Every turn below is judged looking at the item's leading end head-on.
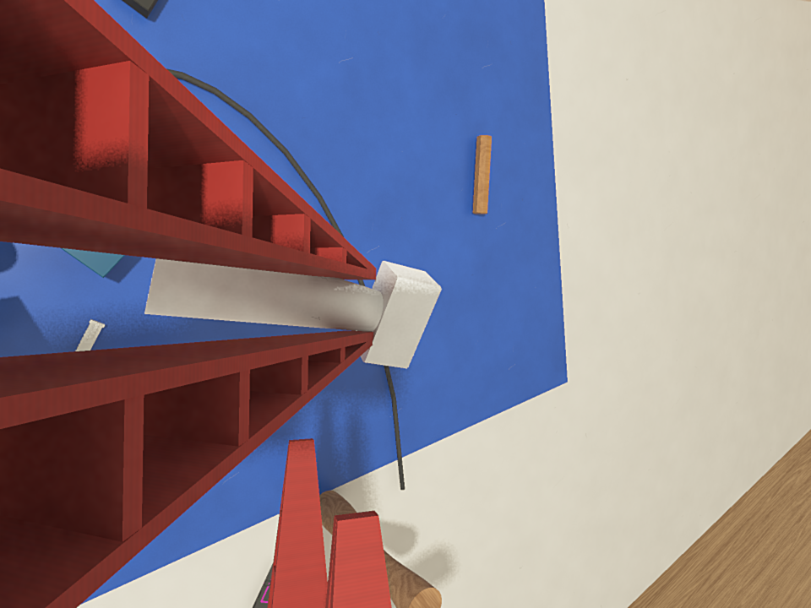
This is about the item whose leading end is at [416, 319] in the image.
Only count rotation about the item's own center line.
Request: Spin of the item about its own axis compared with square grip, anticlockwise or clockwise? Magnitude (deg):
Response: 26° anticlockwise
